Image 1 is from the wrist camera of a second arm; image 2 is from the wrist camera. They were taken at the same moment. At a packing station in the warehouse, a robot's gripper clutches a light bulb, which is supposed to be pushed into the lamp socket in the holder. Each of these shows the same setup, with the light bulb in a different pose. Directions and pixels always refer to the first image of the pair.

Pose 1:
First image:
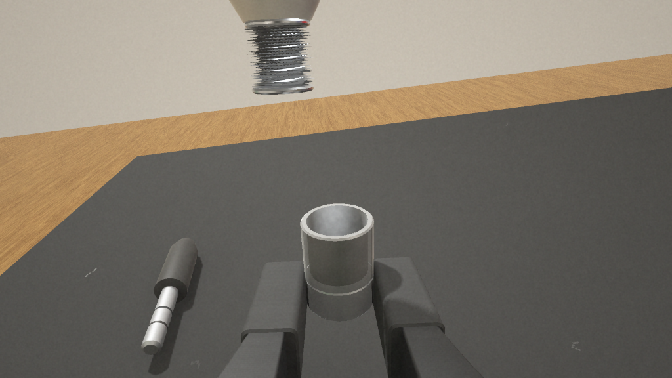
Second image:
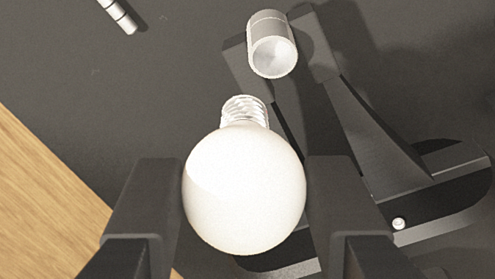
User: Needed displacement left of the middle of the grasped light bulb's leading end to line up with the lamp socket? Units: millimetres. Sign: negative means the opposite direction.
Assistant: -10.2

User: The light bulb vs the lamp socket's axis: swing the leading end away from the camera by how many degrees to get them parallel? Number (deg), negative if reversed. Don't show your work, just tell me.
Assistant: 4.8

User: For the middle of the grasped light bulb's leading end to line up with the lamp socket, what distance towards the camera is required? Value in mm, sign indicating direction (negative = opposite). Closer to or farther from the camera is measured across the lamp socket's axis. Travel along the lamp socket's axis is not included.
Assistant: 4.3

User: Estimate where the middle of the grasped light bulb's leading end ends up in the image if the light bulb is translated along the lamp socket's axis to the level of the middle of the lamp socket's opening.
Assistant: (294,214)

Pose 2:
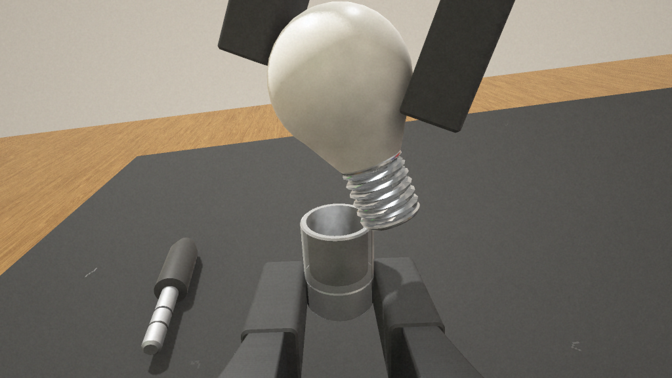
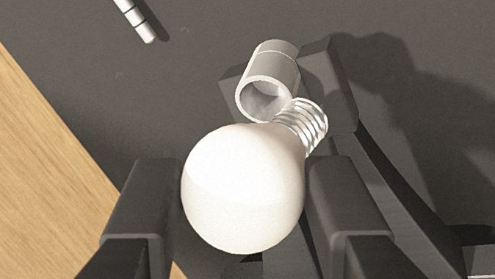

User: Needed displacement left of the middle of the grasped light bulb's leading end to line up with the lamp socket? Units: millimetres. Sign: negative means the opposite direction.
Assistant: 12.6

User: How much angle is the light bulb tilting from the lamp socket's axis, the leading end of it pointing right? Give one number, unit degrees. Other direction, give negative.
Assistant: 20.0

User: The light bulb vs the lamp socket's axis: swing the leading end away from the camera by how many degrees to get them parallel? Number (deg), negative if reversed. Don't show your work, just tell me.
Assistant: 7.4

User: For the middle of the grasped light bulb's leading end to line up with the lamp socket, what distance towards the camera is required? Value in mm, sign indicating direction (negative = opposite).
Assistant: -5.3

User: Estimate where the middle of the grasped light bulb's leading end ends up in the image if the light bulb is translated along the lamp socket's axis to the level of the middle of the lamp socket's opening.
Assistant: (391,230)

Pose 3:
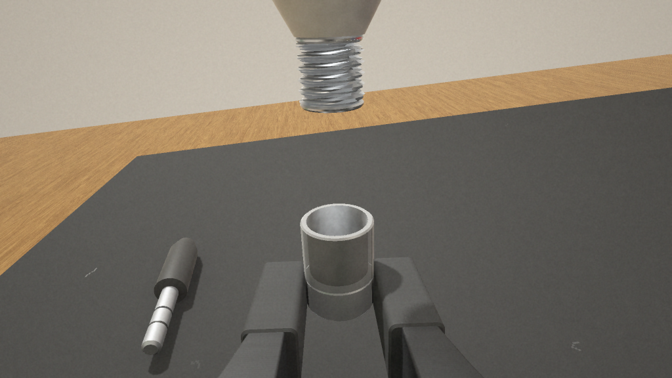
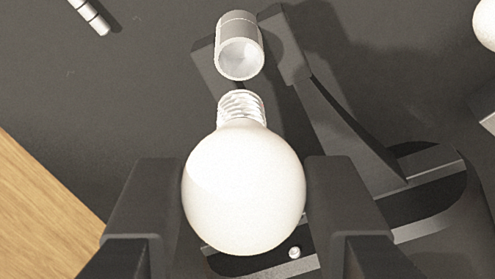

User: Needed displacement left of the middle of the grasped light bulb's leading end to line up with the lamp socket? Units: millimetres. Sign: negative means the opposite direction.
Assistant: 0.0

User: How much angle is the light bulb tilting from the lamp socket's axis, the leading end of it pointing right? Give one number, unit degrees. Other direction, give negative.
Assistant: 0.0

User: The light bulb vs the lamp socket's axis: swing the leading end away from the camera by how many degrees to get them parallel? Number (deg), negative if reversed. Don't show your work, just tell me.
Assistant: 0.0

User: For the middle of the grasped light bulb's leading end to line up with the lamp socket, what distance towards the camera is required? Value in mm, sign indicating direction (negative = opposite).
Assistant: 0.0

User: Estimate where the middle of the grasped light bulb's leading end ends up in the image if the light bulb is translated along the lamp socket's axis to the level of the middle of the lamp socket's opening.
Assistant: (337,219)

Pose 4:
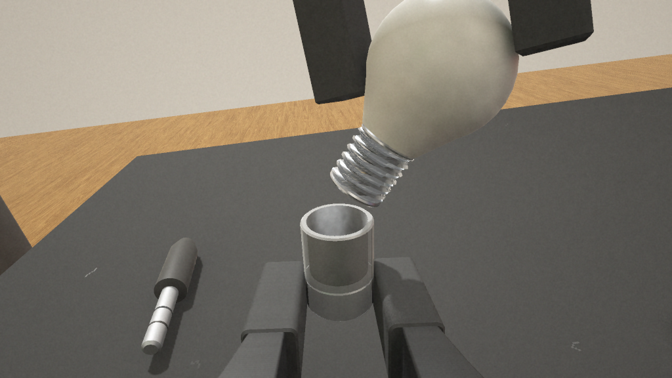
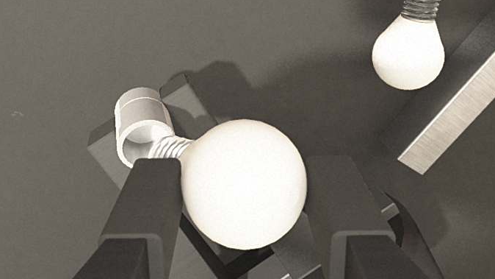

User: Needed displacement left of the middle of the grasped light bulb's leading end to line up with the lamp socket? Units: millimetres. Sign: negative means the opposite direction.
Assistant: 4.3

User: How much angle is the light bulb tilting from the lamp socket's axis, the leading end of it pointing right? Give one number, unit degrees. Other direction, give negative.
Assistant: -33.9

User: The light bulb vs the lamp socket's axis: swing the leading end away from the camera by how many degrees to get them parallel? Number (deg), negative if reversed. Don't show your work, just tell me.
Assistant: 1.1

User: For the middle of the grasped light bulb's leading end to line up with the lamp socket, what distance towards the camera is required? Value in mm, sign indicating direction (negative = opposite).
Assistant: -1.5

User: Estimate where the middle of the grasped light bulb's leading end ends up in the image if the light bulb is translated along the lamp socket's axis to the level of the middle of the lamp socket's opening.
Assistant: (354,222)

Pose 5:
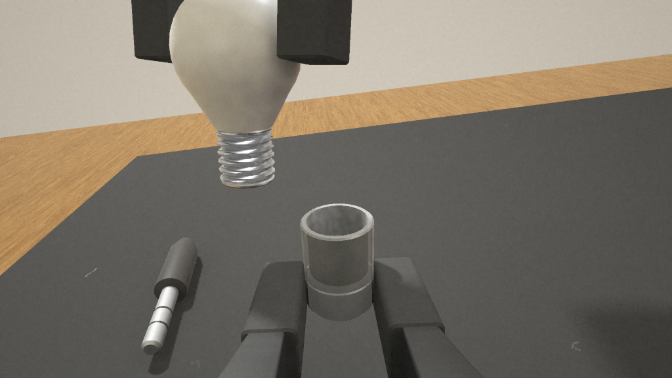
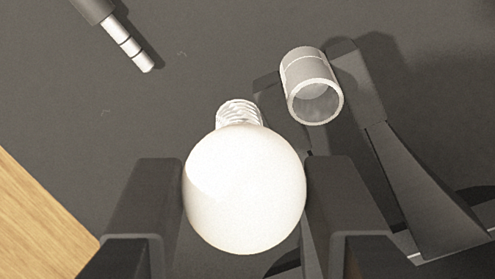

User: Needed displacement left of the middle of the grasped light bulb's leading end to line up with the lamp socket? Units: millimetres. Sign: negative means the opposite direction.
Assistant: -20.9

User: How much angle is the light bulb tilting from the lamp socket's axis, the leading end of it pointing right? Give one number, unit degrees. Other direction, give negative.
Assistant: -3.0

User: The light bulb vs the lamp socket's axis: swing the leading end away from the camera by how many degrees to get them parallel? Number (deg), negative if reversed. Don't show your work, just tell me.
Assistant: 3.3

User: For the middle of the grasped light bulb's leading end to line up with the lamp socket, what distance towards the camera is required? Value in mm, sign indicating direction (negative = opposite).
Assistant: 13.0

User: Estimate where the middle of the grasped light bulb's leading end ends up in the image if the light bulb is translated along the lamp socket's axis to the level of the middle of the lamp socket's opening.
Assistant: (251,204)
